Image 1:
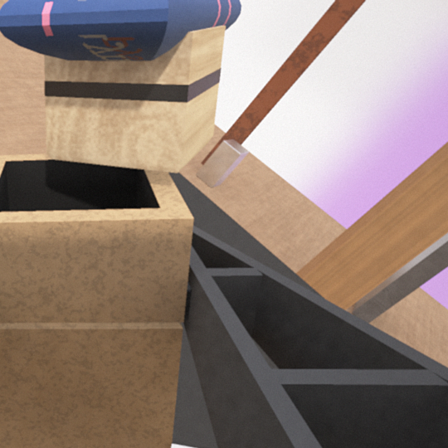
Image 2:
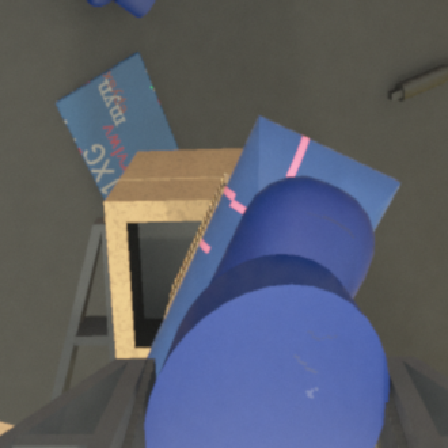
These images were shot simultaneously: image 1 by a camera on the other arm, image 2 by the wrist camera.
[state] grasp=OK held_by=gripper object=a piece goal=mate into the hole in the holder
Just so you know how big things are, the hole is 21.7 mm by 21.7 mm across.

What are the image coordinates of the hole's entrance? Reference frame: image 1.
[71, 181]
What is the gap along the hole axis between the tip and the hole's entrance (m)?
0.0026
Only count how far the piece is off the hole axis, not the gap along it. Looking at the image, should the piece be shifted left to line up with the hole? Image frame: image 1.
Yes
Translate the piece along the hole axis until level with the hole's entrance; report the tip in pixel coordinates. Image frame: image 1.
[132, 166]
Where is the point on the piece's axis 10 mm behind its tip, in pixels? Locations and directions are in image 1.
[136, 81]
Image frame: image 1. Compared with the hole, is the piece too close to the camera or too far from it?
Too far
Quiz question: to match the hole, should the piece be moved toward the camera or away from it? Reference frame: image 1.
Toward it
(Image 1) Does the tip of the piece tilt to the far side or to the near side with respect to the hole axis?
near side
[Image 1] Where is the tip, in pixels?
[132, 150]
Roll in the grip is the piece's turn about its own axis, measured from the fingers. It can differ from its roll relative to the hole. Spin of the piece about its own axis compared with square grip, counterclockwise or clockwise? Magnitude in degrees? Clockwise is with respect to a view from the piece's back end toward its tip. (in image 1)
26 deg clockwise
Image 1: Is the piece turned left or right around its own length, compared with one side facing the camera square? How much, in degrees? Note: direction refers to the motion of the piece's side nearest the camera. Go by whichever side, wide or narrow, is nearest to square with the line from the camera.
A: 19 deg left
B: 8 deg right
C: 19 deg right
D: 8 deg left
A
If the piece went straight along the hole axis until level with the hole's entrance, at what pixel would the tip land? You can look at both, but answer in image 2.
[254, 250]
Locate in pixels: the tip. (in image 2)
[254, 255]
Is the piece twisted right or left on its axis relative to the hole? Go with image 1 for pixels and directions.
left
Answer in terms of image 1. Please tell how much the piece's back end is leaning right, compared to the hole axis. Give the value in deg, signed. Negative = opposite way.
1
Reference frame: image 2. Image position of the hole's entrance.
[196, 286]
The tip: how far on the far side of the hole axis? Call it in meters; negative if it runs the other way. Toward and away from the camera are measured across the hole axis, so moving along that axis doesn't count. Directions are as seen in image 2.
-0.0069
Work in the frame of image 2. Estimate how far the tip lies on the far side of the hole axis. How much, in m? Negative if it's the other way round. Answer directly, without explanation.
-0.0069
